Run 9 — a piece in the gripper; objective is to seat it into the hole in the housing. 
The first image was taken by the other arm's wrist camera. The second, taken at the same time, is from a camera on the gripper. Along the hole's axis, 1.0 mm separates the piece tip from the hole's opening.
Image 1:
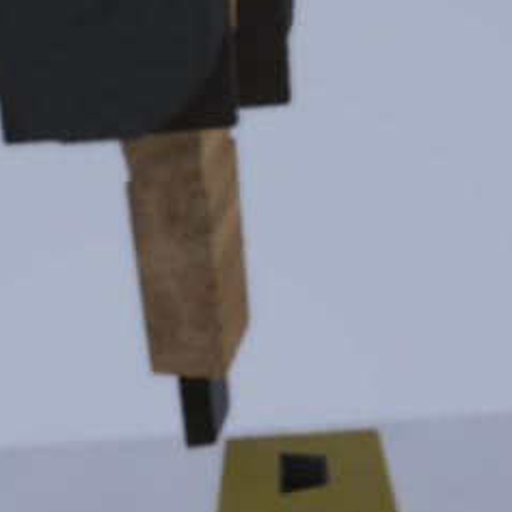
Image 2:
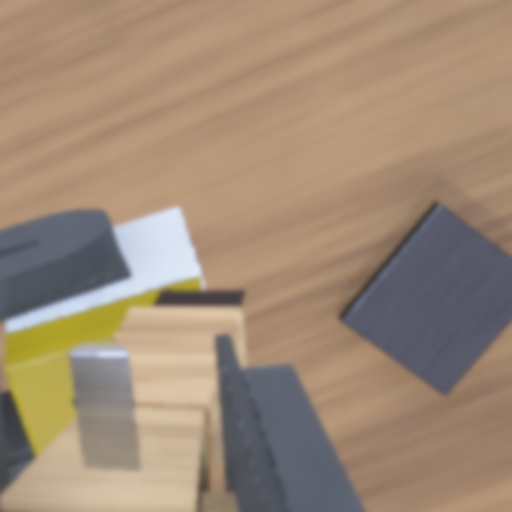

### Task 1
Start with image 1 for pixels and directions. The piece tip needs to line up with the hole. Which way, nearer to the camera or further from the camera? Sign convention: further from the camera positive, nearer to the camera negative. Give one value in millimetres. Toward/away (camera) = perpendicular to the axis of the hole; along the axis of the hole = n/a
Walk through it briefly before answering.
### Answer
Image 1: tip at (210, 427), hole at (303, 471)
Image 2: tip at (205, 300), hole at (127, 405)
Let g be the gap along the axis, d the offset away from image 1's camera, and s the offset to the right in image 1
s ≈ -7.9 mm
In image 1 it looks 4.5 mm out along the axis: 0.93 g + 0.36 d + 0.02 s = 4.5
In image 2 it looks 8.2 mm across the axis (right is positive): 0.97 d + 0.23 s = 8.2
Solving: g = 1.0 mm, d = 10.3 mm
Final answer: -10.3
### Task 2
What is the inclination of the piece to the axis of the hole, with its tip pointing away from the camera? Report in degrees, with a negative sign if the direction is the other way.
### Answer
16
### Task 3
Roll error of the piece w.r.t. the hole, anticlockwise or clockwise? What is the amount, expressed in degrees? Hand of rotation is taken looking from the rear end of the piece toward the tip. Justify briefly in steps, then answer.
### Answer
Across its tip, its midline runs from (198, 426) to (222, 428)
Matched to the hole, that would run from (197, 428) to (222, 426)
So it's rolled about 12° clockwise
Final answer: 12 degrees clockwise
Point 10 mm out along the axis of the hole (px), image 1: (296, 356)
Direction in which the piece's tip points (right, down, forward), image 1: [0.12, 0.80, 0.59]
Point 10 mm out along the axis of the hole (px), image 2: (133, 451)
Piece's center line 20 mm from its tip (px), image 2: (163, 404)
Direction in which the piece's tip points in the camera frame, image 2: [0.35, -0.36, 0.86]
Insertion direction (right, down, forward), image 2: [0.10, -0.28, 0.95]
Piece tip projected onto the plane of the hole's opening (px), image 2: (203, 296)
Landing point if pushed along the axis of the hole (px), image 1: (211, 438)
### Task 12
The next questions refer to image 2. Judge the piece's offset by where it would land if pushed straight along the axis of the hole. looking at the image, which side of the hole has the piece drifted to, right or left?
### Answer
right
